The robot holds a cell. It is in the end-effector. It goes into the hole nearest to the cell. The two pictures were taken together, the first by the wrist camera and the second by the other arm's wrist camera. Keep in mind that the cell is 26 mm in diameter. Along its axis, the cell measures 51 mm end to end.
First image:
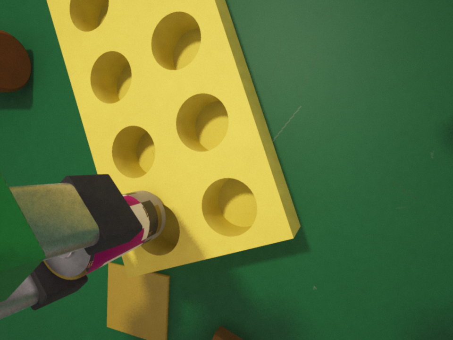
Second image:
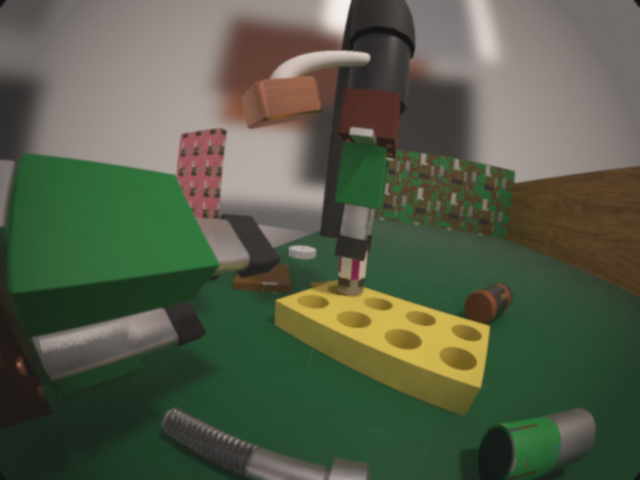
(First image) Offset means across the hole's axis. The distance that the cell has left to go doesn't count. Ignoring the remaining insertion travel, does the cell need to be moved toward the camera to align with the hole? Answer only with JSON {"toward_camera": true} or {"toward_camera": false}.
{"toward_camera": true}
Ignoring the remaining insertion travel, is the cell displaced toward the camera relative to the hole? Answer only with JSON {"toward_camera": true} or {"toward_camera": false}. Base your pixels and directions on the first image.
{"toward_camera": false}
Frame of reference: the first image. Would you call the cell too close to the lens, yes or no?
No
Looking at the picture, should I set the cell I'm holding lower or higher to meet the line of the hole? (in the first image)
lower
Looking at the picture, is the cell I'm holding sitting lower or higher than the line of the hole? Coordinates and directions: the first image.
higher
